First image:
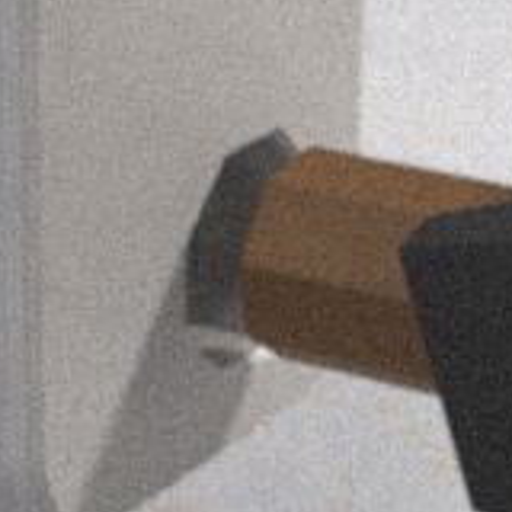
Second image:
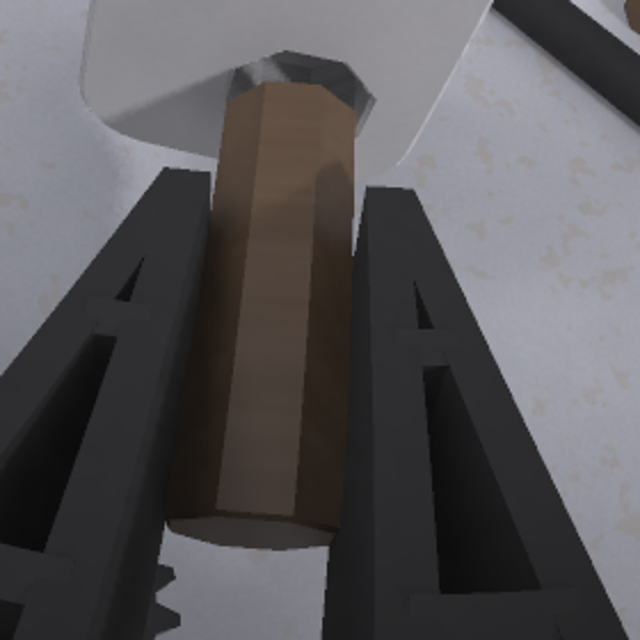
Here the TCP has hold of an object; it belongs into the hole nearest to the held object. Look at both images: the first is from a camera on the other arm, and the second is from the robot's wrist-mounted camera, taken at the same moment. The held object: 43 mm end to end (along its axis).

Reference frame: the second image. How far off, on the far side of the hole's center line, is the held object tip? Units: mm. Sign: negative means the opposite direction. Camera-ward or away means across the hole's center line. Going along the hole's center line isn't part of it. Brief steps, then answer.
The second image: tip at (289, 119), hole at (296, 104)
The first image: tip at (290, 250), hole at (253, 254)
Let g be the gap along the axis, d the offset away from the second image's camera, and s the offset to the right in the second image
s ≈ -0.5 mm
In the second image it looks 1.6 mm out along the axis: 0.76 g + 0.65 d = 1.6
In the first image it looks -0.7 mm across the axis (down is positive): 0.83 d - 0.56 s = -0.7
Solving: g = 3.1 mm, d = -1.2 mm
Final answer: -1.2

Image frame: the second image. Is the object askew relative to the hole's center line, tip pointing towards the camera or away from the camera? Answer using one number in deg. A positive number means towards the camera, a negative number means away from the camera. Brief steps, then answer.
If it were straight, the object would be seen about 50° from end-on
It's seen about 51° from end-on
Its tail end leans 51 - 50 = 1° away from the camera, so its tip points towards the camera
Final answer: 1
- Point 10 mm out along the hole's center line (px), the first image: (388, 283)
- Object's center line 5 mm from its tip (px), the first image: (358, 266)
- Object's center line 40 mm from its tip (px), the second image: (255, 500)
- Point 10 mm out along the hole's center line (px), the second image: (289, 179)
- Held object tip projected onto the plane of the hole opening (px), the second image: (291, 97)
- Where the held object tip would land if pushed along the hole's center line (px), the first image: (247, 241)
